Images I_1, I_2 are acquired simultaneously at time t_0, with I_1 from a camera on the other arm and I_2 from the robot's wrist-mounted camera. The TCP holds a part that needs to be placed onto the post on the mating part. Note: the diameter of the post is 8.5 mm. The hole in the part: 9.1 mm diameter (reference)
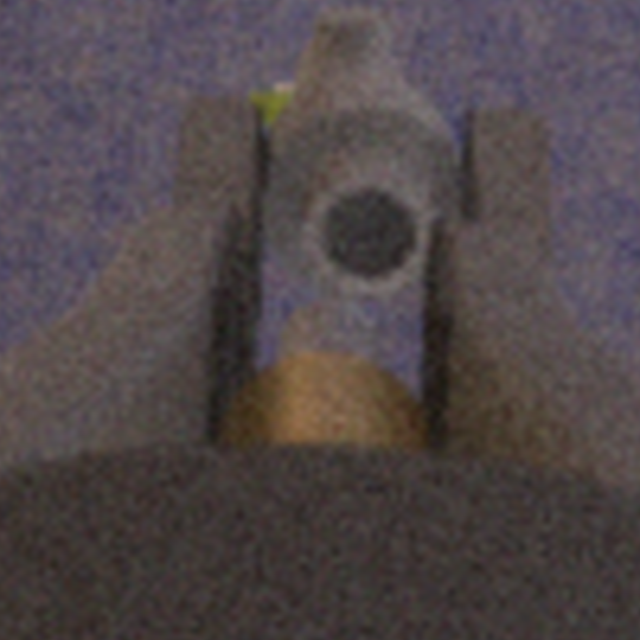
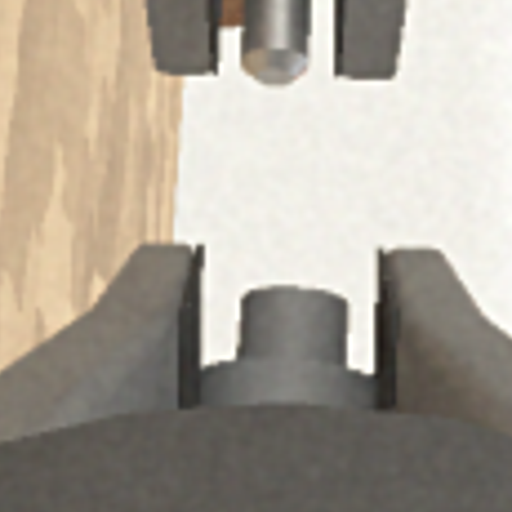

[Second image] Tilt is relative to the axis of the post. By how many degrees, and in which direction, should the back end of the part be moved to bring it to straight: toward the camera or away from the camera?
5°, toward the camera
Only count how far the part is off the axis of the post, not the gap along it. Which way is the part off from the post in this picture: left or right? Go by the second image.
right
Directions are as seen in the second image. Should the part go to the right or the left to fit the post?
It should go to the left.
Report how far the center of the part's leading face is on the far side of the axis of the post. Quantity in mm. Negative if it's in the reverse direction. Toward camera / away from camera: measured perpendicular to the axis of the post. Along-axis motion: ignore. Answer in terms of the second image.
2.8
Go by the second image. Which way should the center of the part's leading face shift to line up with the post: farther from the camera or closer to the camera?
closer
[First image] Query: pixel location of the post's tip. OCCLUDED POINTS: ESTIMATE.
(330, 341)
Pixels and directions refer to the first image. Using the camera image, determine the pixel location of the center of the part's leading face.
(369, 234)
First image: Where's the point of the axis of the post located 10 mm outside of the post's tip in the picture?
(331, 309)
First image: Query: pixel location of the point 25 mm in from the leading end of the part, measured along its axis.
(357, 159)
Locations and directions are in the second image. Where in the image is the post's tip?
(274, 78)
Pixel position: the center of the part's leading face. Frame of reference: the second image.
(296, 299)
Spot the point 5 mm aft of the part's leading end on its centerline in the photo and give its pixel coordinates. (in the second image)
(292, 342)
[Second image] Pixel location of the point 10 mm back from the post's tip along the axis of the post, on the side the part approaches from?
(272, 153)
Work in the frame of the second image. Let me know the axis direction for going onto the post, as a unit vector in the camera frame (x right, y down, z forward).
[0.00, -0.90, 0.45]
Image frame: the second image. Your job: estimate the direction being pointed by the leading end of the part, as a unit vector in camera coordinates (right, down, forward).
[0.05, -0.93, 0.37]
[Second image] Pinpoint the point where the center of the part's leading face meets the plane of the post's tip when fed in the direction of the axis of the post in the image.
(300, 89)
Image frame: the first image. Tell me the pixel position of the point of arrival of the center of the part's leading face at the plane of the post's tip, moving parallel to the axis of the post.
(370, 310)
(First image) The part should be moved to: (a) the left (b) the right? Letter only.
a
